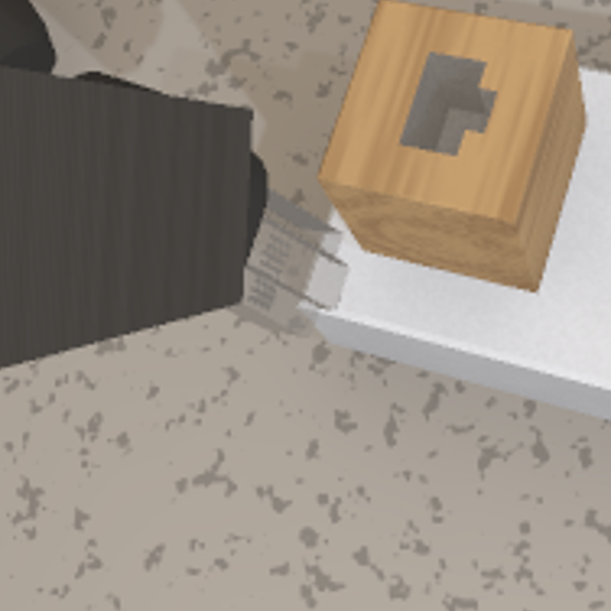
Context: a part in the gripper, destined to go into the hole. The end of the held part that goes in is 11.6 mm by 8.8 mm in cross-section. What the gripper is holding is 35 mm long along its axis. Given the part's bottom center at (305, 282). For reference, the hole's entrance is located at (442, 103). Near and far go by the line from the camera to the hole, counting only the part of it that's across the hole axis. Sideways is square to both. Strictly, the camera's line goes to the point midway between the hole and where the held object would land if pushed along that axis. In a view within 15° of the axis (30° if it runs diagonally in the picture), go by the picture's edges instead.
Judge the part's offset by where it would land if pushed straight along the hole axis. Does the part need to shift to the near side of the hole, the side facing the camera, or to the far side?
far
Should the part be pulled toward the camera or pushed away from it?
pushed
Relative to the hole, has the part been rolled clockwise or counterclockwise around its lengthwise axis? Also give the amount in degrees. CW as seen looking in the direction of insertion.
1° clockwise
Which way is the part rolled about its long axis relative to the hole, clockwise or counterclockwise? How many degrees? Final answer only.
1° clockwise
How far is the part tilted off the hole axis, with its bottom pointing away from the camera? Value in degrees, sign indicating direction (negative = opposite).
-15
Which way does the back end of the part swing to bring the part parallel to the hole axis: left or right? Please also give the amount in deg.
18° right
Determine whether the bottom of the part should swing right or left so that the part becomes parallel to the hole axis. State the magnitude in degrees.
18° left
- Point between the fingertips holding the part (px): (158, 195)
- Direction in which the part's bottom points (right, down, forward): [0.63, 0.38, 0.67]
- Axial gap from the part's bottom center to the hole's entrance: 4.3 mm
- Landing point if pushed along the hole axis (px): (315, 295)
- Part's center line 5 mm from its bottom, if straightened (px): (293, 267)
